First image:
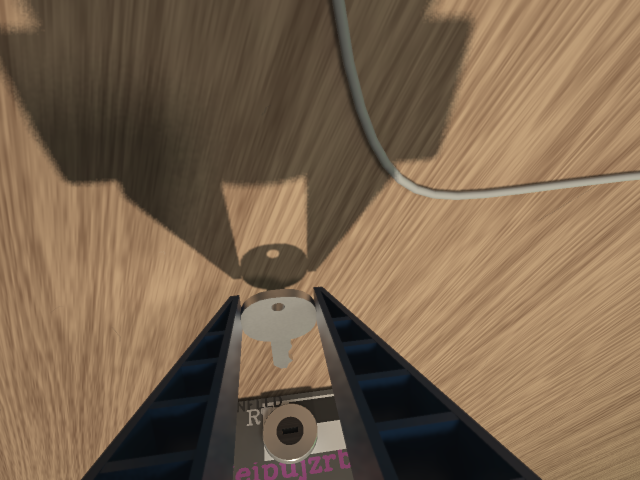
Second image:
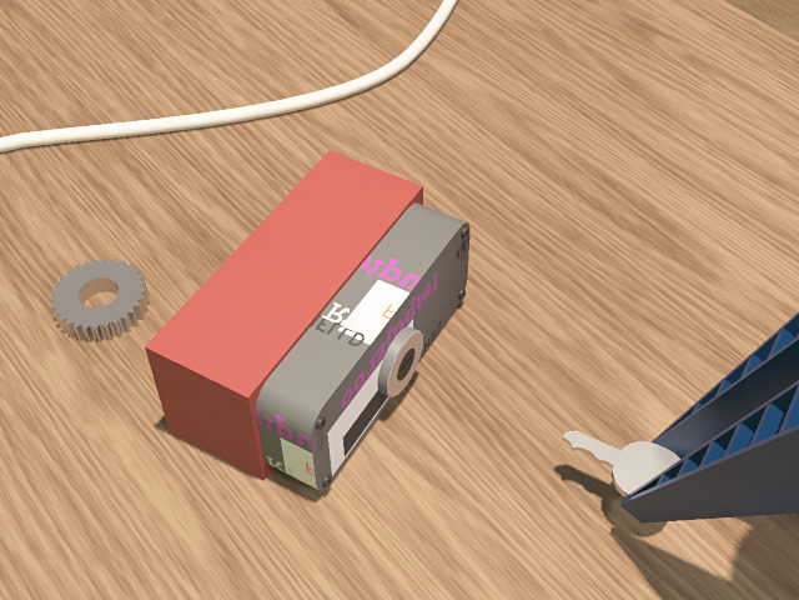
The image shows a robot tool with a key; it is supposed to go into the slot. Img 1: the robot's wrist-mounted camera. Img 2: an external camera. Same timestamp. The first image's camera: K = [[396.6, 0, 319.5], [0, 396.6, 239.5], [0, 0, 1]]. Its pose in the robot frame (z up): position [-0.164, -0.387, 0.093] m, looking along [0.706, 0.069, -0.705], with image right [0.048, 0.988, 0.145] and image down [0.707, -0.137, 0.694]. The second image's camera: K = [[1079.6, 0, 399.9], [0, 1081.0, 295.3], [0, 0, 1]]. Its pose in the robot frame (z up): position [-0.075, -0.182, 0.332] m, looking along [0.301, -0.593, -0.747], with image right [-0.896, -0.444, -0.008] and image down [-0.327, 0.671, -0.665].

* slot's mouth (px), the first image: x=290, y=430
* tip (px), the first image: x=283, y=365
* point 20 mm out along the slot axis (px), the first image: x=288, y=413
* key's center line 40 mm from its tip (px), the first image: x=277, y=298
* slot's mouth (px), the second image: x=406, y=364
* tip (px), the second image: x=564, y=435
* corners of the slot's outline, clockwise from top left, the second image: x=411, y=355, x=411, y=359, x=400, y=373, x=400, y=369
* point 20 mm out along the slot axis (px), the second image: x=454, y=386
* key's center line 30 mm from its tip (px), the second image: x=646, y=472
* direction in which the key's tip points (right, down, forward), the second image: [-0.87, -0.37, 0.34]
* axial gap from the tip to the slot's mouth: 62.8 mm
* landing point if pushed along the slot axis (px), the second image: x=406, y=364
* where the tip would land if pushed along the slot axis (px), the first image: x=290, y=430
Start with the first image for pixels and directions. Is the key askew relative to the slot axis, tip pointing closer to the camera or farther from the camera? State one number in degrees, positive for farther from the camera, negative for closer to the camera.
0
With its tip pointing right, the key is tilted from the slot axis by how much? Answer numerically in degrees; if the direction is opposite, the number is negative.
0
